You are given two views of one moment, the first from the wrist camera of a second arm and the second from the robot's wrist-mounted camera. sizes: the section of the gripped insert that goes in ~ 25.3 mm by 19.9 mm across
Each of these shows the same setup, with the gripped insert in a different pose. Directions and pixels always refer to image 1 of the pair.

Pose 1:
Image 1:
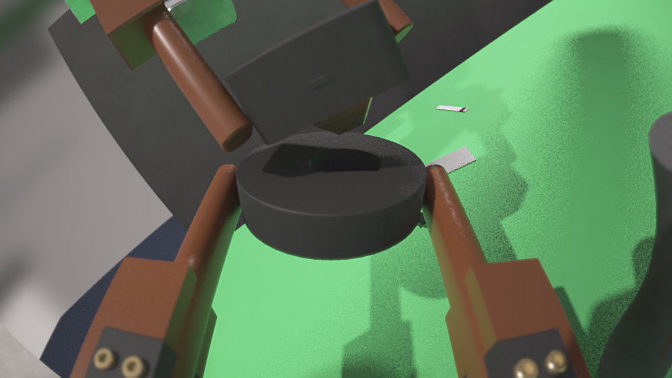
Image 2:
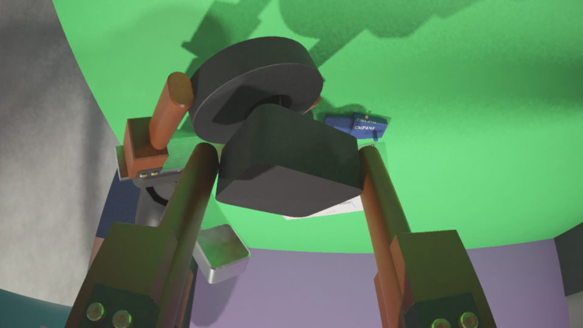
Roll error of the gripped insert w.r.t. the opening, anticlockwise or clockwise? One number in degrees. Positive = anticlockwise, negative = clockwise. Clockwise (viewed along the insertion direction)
1.6

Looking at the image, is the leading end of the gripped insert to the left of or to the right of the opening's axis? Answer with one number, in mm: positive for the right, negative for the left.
1.7

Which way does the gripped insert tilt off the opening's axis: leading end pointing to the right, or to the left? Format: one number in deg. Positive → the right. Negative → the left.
25.7
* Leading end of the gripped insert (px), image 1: [350, 126]

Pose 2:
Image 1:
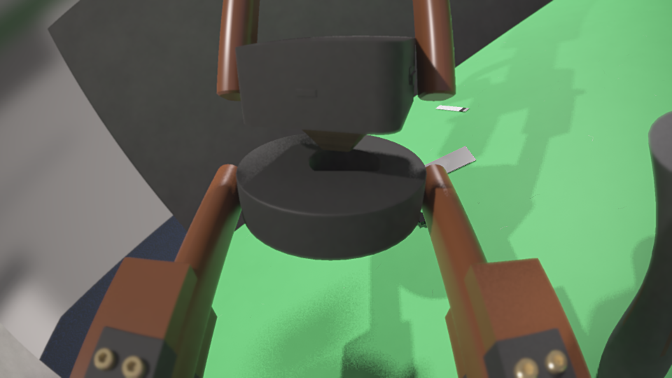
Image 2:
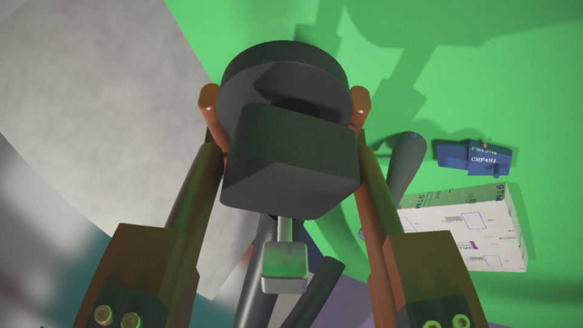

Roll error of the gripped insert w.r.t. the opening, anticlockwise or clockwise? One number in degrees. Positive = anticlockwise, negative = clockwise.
-18.7

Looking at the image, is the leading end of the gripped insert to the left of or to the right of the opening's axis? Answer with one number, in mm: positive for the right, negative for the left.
-2.7

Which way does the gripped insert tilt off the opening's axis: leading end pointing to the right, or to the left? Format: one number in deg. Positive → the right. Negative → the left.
2.0
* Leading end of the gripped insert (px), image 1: [337, 147]

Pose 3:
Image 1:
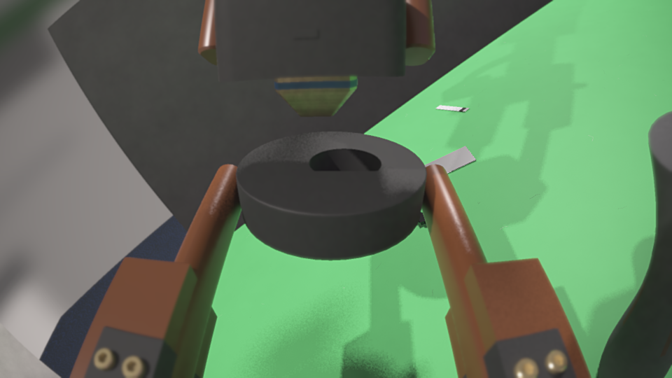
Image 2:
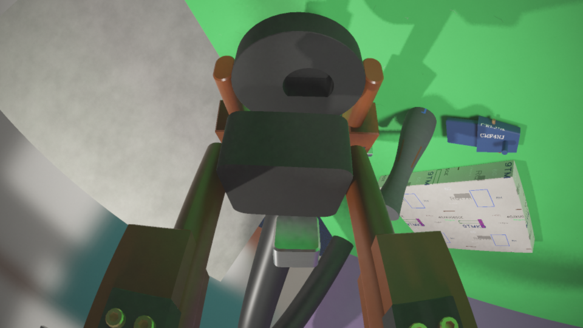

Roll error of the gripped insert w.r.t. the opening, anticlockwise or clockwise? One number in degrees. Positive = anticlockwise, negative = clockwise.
-1.3

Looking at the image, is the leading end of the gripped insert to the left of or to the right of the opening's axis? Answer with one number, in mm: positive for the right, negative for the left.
-9.5

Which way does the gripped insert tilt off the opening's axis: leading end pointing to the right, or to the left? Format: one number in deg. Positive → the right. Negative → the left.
0.9
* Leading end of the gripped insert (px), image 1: [316, 114]

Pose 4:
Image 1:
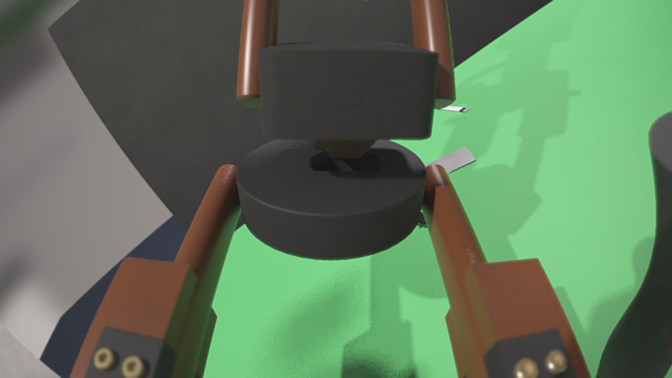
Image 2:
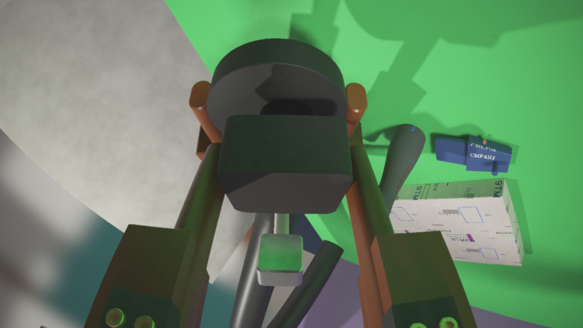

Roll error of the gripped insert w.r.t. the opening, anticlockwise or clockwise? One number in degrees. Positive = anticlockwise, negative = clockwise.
0.0

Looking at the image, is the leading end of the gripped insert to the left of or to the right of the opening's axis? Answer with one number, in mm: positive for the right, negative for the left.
0.0

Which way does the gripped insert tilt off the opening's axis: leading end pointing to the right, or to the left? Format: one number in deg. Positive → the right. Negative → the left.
0.0
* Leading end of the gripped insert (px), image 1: [345, 154]

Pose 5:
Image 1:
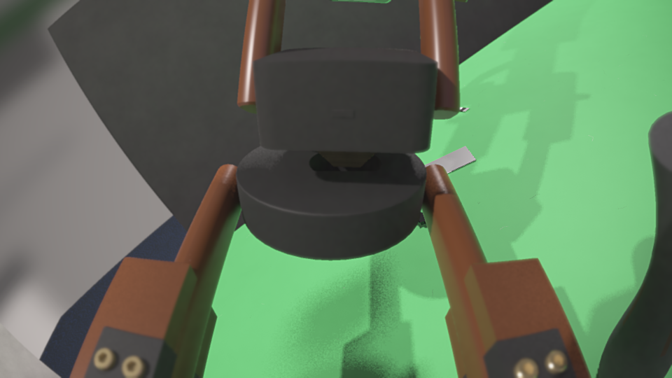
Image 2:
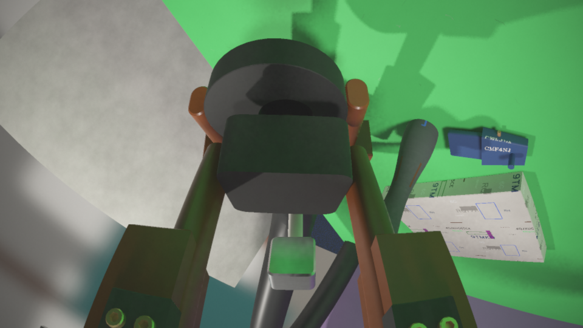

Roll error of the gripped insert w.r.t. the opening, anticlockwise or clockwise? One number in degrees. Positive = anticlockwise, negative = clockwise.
-5.2

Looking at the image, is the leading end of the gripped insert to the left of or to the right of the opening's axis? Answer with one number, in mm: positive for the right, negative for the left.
0.7

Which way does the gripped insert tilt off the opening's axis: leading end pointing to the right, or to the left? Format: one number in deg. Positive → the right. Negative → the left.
0.7
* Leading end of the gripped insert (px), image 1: [347, 163]
